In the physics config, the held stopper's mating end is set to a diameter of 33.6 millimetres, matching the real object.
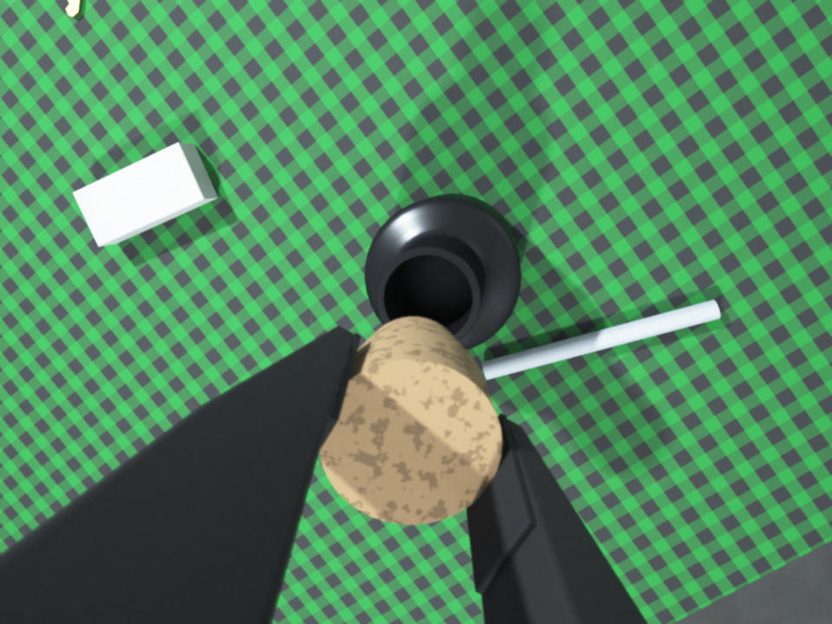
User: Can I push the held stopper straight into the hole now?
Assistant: No. Swing the held stopper's tail end 7° to the left and 5° toward the top of the picture, pivoting on its leading end. Move the held stopper 6.2 mm to the left and 0.8 mm toward the top of the picture. Then push it straight in.

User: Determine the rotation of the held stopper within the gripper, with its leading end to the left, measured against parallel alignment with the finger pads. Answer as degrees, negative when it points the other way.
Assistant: 0

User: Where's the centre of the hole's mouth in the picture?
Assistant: [427, 299]

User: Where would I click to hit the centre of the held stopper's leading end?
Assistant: [413, 364]

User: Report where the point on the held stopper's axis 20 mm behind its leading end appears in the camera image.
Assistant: [411, 396]

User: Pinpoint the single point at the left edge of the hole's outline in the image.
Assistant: [383, 298]

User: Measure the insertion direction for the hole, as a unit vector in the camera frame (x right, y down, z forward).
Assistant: [0.14, -0.20, 0.97]

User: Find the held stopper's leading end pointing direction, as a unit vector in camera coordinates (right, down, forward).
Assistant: [0.01, -0.28, 0.96]

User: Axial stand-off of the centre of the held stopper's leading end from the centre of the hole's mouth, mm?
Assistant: Hard to tell from nearly end-on: roughly 66 to 92 mm. A side view would settle it.

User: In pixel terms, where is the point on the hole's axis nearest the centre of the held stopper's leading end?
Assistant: [389, 360]

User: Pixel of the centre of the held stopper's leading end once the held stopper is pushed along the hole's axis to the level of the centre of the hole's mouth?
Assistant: [443, 302]
